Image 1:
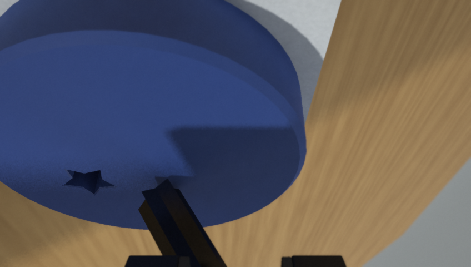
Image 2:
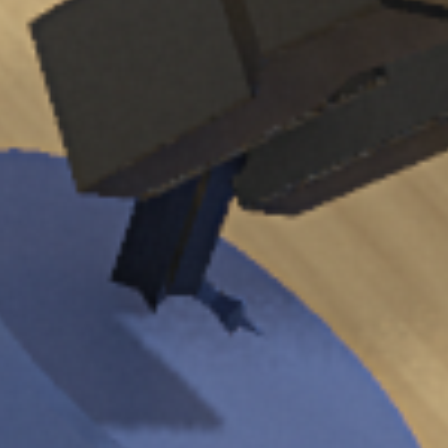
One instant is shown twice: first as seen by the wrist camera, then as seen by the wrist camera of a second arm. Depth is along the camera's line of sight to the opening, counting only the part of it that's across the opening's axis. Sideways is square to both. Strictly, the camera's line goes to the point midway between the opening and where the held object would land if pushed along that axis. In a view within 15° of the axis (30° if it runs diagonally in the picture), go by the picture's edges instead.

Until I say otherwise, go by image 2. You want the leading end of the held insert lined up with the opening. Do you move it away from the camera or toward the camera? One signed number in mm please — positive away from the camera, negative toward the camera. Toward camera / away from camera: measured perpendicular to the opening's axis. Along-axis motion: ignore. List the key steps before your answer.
Image 2: tip at (153, 279), opening at (224, 305)
Image 1: tip at (156, 193), opening at (88, 181)
Let g be the gap along the axis, d the offset away from image 2's camera, and s the offset to the right in image 2
s ≈ -7.6 mm
In image 2 it looks -2.5 mm out along the axis: 0.93 g + 0.36 d = -2.5
In image 1 it looks 13.7 mm across the axis (right is positive): -0.65 d - 0.76 s = 13.7
Solving: g = 2.0 mm, d = -12.2 mm
So: 12.2
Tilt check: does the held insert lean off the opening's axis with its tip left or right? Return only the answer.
right
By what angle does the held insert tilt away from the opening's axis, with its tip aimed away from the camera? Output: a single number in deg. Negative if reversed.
30
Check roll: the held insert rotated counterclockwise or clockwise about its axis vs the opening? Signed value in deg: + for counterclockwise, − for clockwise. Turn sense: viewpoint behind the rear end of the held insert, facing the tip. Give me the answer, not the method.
3
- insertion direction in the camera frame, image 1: [0.00, -0.81, 0.59]
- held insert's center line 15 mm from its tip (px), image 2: (184, 188)
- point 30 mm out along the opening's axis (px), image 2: (394, 98)
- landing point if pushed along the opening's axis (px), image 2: (140, 294)
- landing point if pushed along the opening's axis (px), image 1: (158, 184)
